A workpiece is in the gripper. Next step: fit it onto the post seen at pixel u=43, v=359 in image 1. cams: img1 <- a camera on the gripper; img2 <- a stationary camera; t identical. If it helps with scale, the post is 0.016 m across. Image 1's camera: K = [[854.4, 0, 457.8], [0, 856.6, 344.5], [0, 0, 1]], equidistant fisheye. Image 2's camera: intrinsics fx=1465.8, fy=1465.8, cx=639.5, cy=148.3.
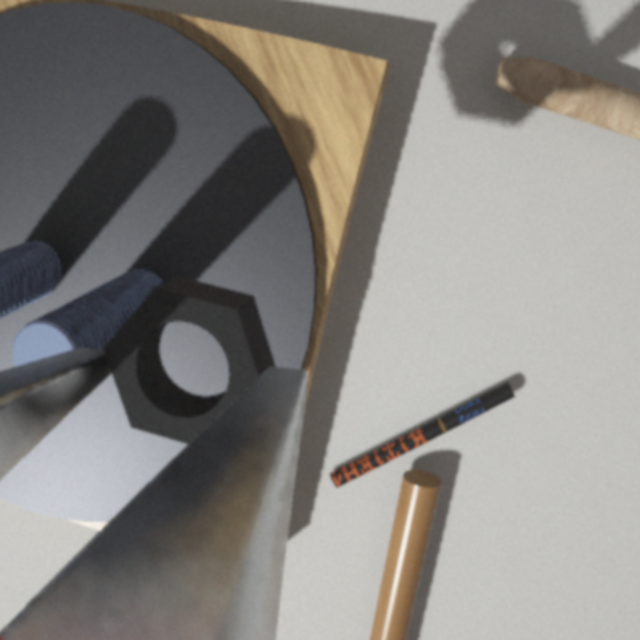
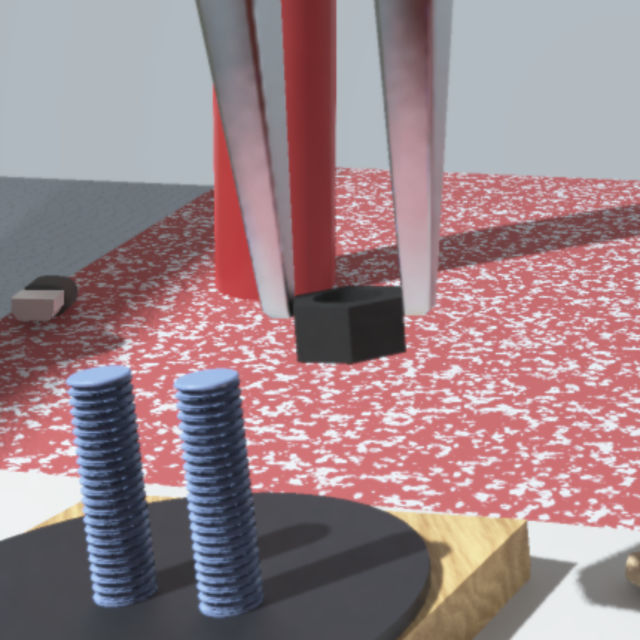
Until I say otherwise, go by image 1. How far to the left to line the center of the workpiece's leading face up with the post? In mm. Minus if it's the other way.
+35.9

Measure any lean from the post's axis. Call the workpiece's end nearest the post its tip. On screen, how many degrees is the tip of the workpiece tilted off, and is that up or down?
2°, down

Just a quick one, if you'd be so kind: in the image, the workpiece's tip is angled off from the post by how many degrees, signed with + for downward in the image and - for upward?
+2°

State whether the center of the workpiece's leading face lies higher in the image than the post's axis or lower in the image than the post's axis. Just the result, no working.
higher

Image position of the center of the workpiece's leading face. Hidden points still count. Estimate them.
[202, 351]

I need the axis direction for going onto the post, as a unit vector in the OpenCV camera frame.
[0.00, -0.26, 0.96]

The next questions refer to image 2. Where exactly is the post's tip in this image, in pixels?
[206, 377]

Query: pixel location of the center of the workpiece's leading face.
[352, 351]

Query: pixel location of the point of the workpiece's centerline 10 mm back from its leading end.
[349, 310]

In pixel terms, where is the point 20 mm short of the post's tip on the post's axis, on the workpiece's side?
[197, 296]

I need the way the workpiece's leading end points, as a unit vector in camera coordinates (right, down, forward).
[0.05, 0.99, 0.09]

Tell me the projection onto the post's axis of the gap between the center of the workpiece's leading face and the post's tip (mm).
3.9 mm

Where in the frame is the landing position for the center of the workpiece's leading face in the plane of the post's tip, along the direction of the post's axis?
[353, 366]

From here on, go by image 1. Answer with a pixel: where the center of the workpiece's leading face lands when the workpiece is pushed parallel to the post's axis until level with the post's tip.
[208, 346]
